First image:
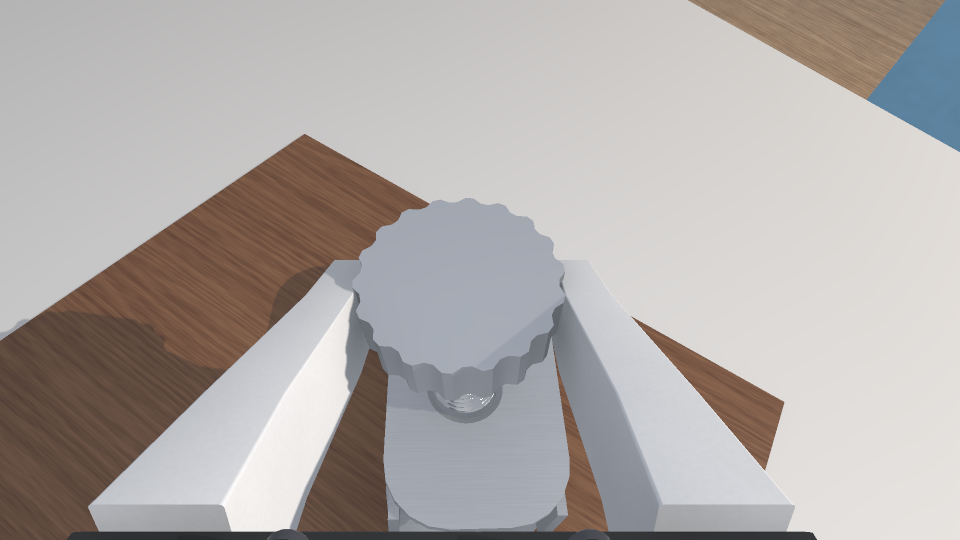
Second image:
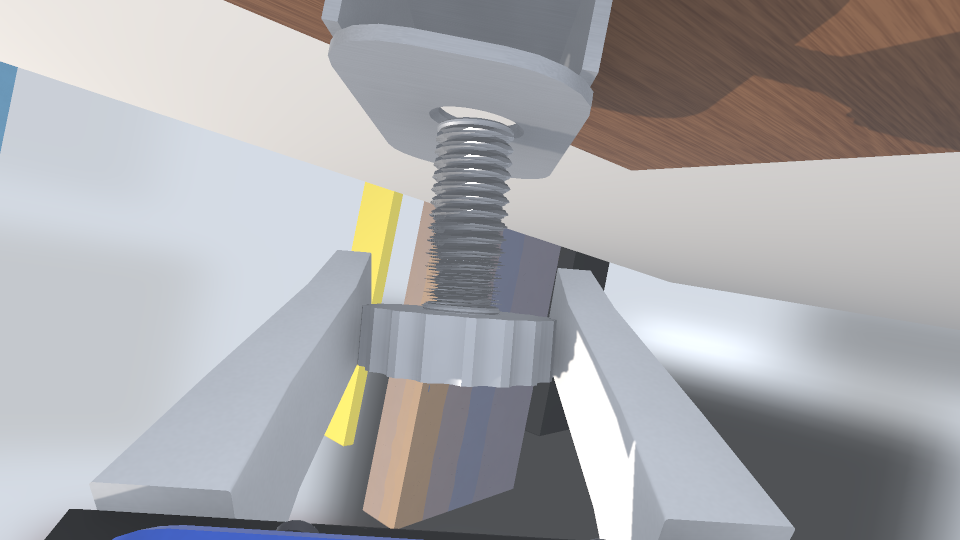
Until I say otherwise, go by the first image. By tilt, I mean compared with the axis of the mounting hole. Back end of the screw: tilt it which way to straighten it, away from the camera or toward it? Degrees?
Away from the camera, 3°
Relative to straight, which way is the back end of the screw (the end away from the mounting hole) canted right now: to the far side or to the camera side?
Camera side
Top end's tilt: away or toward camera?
toward
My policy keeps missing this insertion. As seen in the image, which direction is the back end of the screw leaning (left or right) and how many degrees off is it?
Left, 6 degrees
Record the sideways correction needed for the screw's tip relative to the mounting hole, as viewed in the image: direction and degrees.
Left, 6°
